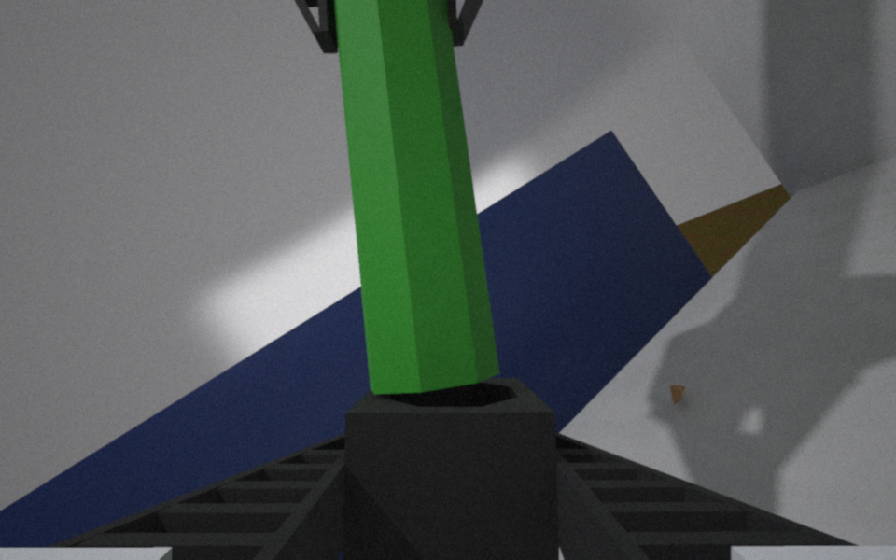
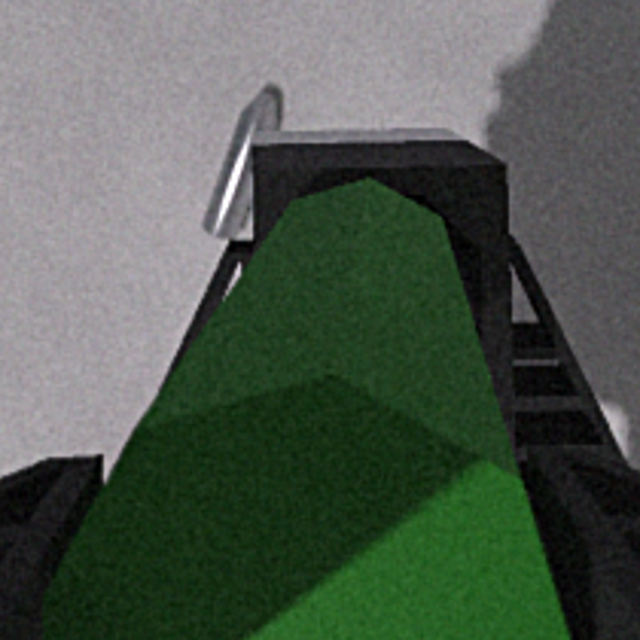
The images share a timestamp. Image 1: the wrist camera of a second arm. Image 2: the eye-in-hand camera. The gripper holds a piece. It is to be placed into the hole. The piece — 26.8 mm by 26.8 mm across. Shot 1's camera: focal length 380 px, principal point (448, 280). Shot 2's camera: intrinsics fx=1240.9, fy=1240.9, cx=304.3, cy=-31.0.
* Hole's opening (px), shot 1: (449, 391)
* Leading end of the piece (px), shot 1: (433, 381)
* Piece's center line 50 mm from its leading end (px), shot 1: (408, 167)
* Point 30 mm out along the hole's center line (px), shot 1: (449, 253)
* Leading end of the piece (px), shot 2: (359, 284)
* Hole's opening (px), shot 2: (383, 295)
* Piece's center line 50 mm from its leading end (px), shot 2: (345, 380)
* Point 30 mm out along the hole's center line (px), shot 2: (413, 357)
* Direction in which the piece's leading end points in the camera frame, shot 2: [0.07, 0.07, 1.00]
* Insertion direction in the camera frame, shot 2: [-0.05, 0.03, 1.00]
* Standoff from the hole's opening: 1.9 mm
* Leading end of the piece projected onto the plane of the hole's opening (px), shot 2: (357, 281)
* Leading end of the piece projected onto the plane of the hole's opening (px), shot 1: (433, 389)
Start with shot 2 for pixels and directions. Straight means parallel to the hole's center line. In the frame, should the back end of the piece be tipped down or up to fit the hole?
down
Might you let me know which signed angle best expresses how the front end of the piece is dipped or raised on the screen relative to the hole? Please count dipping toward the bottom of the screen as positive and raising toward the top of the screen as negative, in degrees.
+2.3°
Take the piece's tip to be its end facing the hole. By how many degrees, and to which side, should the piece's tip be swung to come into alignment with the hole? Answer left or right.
7.0 degrees, left
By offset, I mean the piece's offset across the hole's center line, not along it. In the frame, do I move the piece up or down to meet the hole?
down
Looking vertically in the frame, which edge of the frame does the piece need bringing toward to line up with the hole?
The bottom edge
